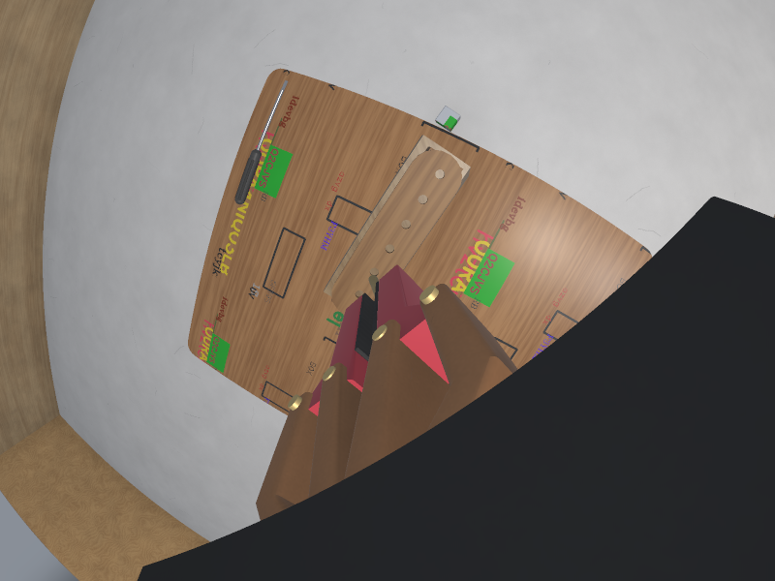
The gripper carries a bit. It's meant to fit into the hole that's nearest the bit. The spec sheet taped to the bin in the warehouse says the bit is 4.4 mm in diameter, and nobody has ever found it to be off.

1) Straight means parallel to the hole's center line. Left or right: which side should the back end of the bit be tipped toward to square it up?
Left
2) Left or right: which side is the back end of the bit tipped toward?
Right
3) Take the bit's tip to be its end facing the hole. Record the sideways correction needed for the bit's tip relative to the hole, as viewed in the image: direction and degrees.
Right, 8°
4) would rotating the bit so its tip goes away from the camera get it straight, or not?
no
